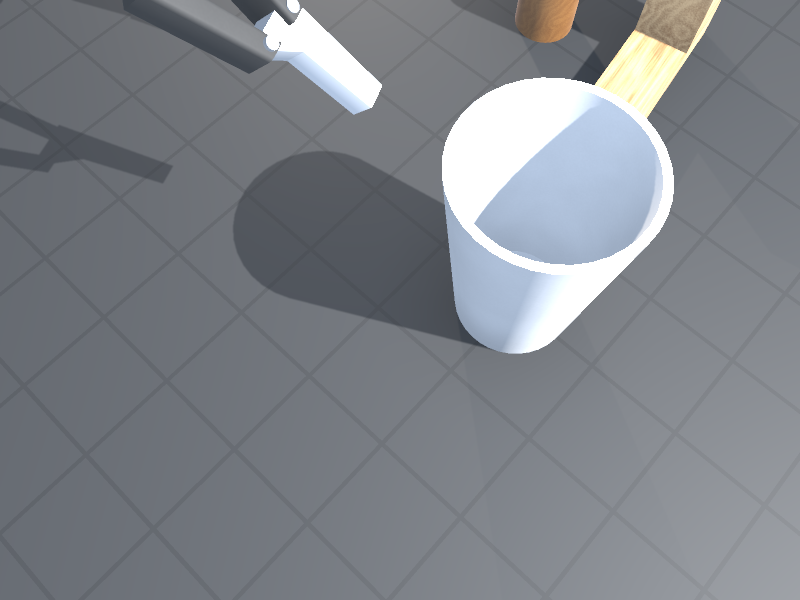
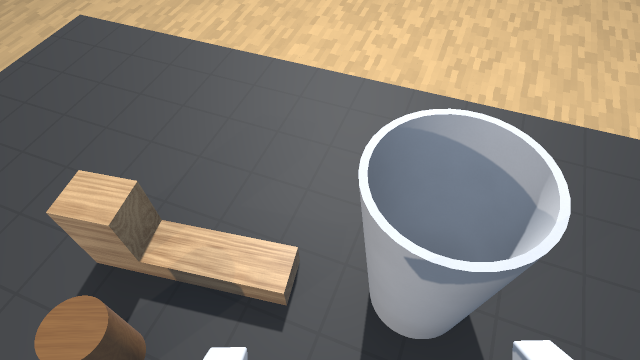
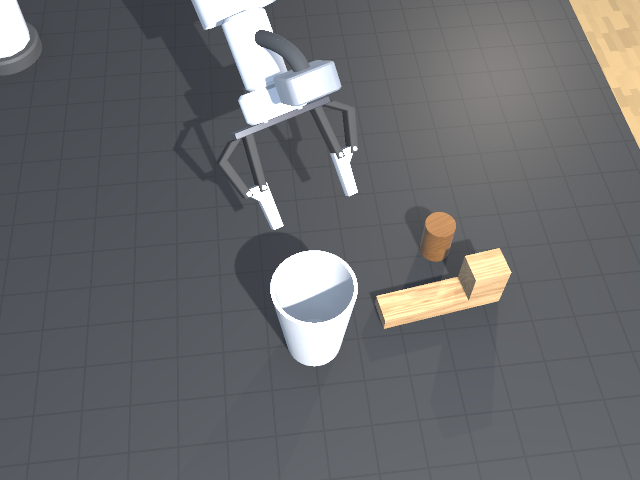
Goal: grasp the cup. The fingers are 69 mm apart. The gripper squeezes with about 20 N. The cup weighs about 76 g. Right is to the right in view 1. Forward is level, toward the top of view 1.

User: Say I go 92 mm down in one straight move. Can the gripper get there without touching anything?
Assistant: Yes
